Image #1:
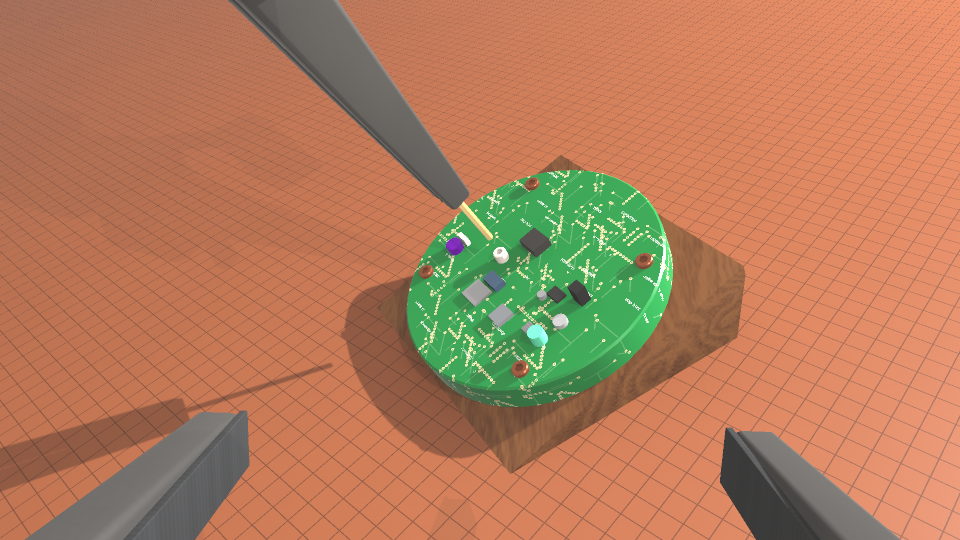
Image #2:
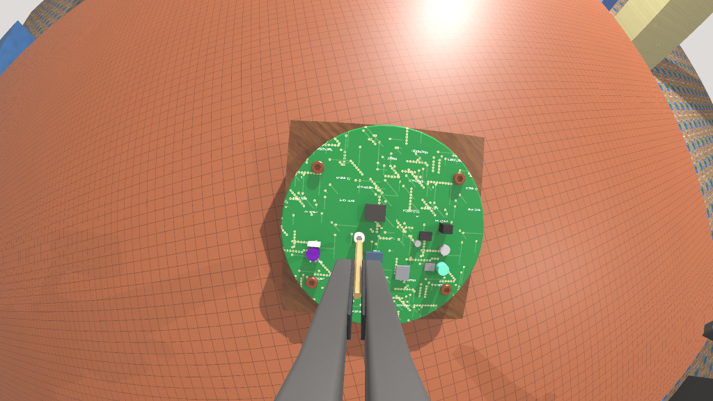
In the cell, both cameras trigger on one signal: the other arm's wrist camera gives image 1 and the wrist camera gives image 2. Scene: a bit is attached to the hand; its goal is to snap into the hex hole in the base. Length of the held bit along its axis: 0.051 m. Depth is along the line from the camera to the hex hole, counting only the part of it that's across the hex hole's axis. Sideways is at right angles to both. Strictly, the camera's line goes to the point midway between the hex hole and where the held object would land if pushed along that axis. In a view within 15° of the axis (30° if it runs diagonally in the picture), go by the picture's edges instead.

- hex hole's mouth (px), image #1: [498, 251]
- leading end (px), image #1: [490, 237]
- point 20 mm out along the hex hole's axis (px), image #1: [480, 221]
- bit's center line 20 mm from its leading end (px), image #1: [466, 210]
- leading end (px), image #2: [359, 242]
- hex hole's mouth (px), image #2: [359, 238]
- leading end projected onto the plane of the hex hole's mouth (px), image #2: [359, 238]
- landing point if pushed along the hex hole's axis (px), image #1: [498, 251]
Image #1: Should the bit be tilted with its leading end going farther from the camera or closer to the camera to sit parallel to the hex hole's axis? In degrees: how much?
closer, 1.4 degrees
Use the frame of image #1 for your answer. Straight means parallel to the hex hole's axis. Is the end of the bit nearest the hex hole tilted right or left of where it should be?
right
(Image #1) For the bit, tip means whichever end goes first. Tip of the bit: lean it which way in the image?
Left
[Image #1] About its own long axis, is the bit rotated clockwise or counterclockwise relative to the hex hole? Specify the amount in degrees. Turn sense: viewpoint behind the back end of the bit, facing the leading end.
Hard to tell from this view: somewhere between 18.0 degrees clockwise and 21.0 degrees counterclockwise. A closer look or another angle would help.
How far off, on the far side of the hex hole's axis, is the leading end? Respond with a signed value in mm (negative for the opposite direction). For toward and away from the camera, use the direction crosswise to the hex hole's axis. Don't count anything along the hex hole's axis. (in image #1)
0.0
